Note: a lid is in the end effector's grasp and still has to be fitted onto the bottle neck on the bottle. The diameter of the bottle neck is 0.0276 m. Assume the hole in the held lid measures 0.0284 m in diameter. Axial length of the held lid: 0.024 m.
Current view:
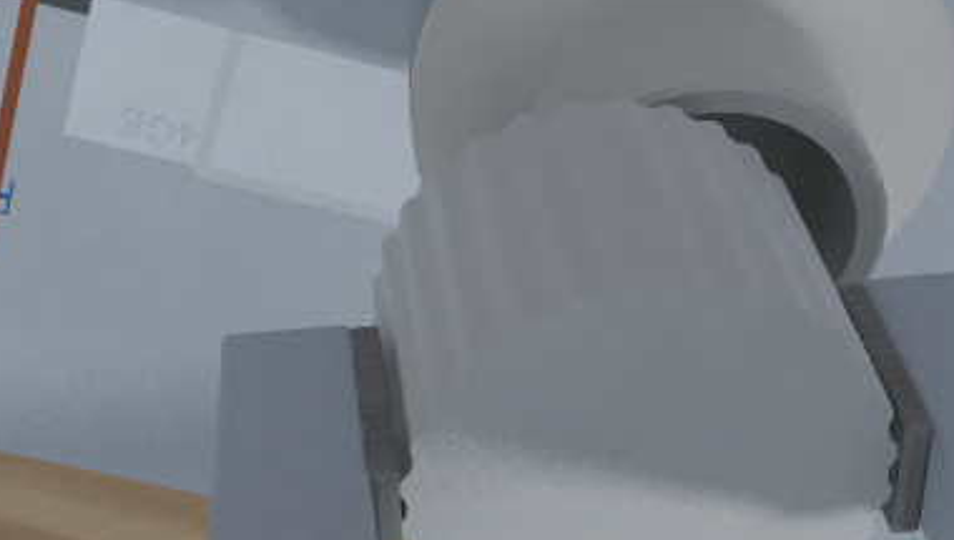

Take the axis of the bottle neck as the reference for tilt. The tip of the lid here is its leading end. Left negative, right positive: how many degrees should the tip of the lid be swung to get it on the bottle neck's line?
5°
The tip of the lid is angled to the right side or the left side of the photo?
It is angled to the left side.
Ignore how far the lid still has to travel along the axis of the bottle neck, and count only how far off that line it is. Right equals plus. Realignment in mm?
10 mm
